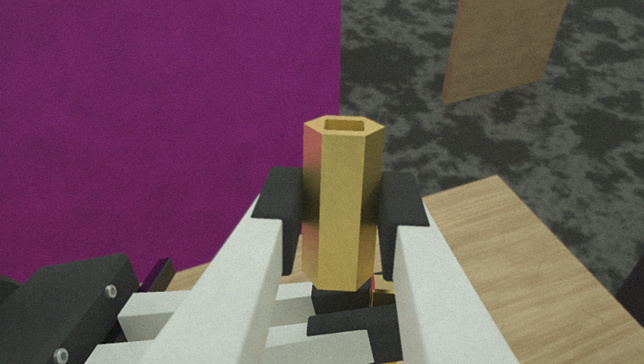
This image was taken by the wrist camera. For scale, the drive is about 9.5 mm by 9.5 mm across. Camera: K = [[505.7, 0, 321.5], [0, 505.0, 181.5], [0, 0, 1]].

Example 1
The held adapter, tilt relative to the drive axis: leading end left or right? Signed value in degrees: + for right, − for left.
0.0
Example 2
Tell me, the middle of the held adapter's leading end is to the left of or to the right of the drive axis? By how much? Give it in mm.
left, 14.7 mm
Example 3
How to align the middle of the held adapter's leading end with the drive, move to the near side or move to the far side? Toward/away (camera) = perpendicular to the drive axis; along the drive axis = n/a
far side
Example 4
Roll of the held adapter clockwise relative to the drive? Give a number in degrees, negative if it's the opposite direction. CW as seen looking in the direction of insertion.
0.0
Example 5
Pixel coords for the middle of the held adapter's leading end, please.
(337, 273)
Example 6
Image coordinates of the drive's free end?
(387, 282)
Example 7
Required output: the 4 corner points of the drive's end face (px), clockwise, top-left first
(373, 274), (399, 275), (401, 290), (374, 288)
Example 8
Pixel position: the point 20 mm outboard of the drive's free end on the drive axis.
(392, 224)
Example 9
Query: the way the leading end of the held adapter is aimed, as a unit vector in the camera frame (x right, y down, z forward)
[-0.03, 0.93, 0.37]
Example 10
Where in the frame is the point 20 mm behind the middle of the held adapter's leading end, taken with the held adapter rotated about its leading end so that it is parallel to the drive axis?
(340, 208)
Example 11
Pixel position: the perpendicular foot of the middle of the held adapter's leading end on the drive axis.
(390, 254)
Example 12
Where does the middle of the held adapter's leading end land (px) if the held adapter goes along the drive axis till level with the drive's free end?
(335, 302)
